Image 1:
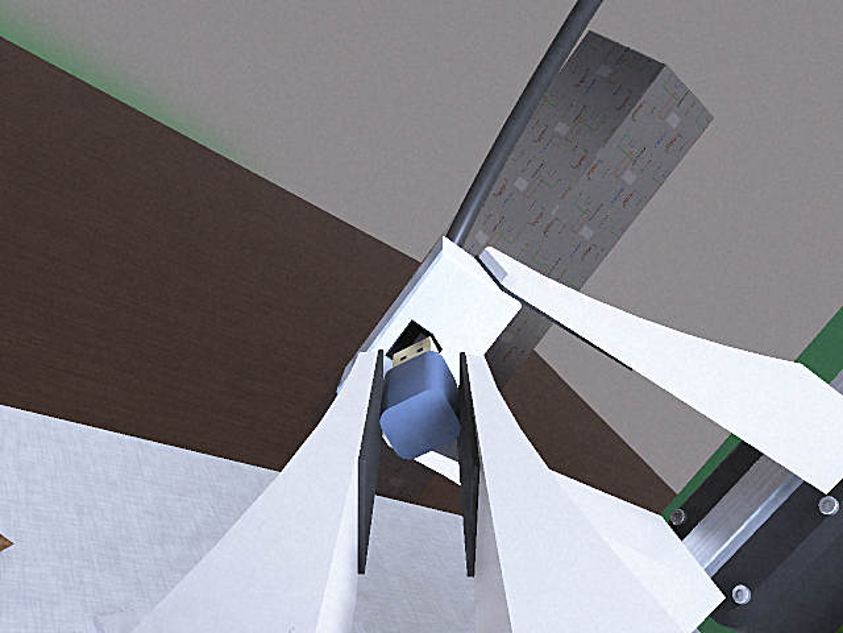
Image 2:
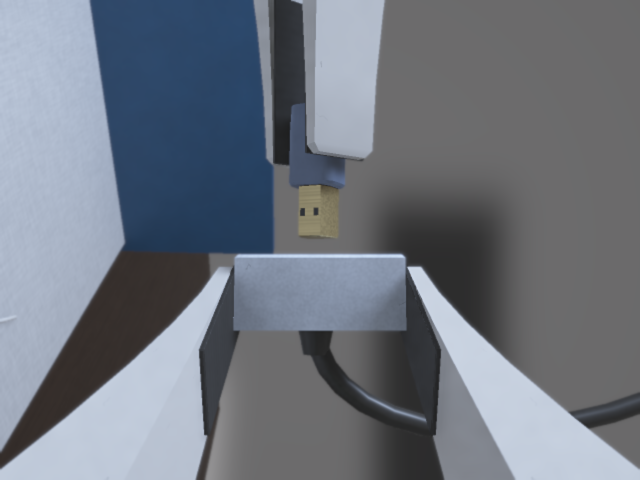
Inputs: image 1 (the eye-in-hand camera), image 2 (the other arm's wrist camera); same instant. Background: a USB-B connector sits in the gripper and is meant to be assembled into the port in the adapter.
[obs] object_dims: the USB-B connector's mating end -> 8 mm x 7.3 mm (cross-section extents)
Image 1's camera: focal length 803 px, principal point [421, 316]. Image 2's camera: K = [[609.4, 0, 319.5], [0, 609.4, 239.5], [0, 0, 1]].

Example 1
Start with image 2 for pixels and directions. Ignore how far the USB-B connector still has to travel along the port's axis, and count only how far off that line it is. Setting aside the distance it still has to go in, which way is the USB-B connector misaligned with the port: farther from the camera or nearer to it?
Nearer

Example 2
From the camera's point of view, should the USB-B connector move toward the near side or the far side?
Toward the far side.

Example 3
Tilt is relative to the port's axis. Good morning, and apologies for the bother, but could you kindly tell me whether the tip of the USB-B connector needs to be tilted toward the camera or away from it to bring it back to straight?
Toward

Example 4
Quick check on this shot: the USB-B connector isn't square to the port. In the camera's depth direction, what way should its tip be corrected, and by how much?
Toward the camera, 2°
